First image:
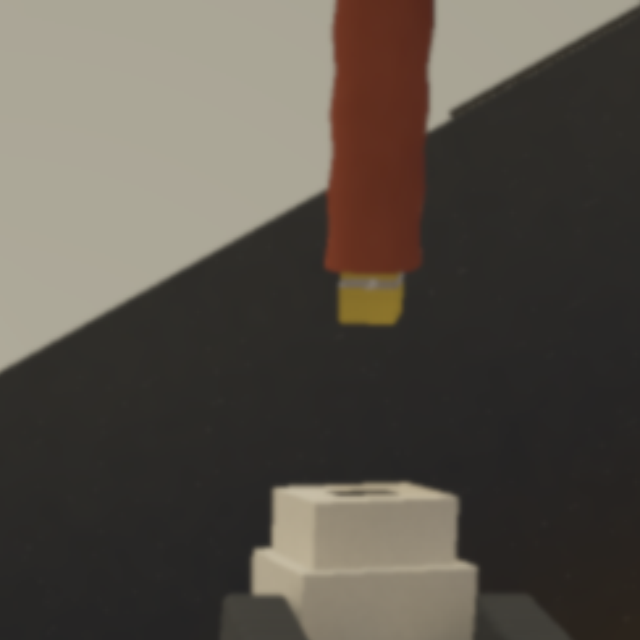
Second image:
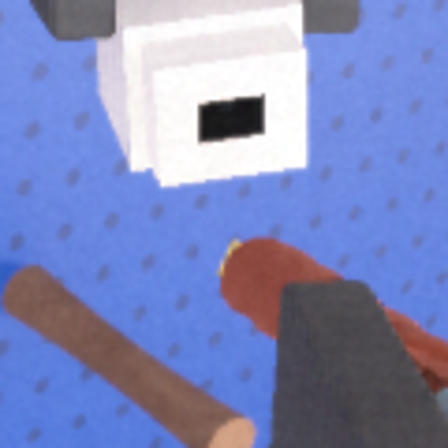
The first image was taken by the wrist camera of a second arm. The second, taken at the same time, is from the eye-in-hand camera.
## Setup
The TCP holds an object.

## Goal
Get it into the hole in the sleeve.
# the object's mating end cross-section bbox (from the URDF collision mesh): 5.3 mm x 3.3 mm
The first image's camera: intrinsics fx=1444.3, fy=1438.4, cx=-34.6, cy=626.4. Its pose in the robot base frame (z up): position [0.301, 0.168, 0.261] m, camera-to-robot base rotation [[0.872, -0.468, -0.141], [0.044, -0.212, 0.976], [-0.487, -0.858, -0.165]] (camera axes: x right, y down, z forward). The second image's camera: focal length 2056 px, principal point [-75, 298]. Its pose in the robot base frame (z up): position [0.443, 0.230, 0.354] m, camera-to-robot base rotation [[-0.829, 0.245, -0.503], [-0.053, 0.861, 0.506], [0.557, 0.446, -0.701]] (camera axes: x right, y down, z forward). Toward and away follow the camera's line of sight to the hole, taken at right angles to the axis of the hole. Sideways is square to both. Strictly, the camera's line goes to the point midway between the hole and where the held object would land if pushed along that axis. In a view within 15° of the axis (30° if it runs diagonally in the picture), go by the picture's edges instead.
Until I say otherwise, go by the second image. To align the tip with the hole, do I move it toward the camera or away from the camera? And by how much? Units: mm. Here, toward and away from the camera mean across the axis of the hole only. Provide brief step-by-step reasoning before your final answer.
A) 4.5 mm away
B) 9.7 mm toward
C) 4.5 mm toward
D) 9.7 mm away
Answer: The second image: tip at [250, 267], hole at [231, 119]
The first image: tip at [370, 318], hole at [362, 492]
Let g be the gap along the axis, d the offset away from the second image's camera, and s the offset to the right in the second image
s ≈ -4.4 mm
In the second image it looks 12.0 mm out along the axis: 0.49 g + 0.87 d + 0.02 s = 12.0
In the first image it looks 17.2 mm out along the axis: 0.99 g + 0.09 d - 0.08 s = 17.2
Solving: g = 16.6 mm, d = 4.5 mm
=> C
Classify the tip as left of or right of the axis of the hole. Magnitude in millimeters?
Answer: left, 4.4 mm
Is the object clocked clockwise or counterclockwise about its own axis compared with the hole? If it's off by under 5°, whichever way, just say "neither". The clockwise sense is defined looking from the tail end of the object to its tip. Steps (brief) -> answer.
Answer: Across its tip, its midline runs from [242, 285] to [258, 250]
Matched to the hole, that would run from [252, 286] to [248, 249]
So it's rolled about 32° clockwise
=> clockwise
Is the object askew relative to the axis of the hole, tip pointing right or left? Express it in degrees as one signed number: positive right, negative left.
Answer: -11
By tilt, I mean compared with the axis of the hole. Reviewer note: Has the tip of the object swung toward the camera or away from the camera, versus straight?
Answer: The tip has swung 13° away from the camera.
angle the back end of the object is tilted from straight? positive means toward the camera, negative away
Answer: +13°
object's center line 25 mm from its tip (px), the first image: [382, 49]
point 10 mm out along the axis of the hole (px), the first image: [366, 388]
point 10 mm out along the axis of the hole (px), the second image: [258, 169]
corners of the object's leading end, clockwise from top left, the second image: [231, 239], [285, 261], [268, 296], [215, 274]
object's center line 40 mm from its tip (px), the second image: [441, 402]
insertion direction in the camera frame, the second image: [-0.10, -0.51, 0.85]
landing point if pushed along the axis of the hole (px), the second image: [207, 179]
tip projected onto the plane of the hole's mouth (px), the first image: [363, 485]
